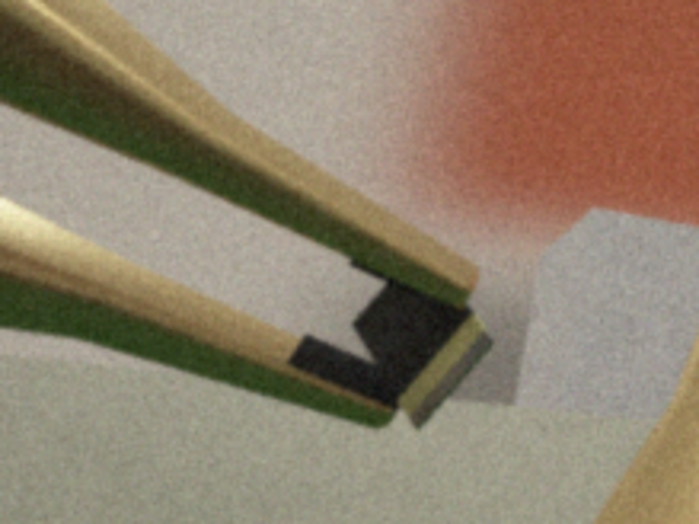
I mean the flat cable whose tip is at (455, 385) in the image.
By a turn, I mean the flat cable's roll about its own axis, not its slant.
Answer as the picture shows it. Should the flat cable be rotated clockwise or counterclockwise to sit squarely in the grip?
counterclockwise

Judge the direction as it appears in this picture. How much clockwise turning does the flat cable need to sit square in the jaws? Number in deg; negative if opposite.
-10

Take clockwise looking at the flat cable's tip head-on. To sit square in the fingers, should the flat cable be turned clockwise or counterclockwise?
counterclockwise
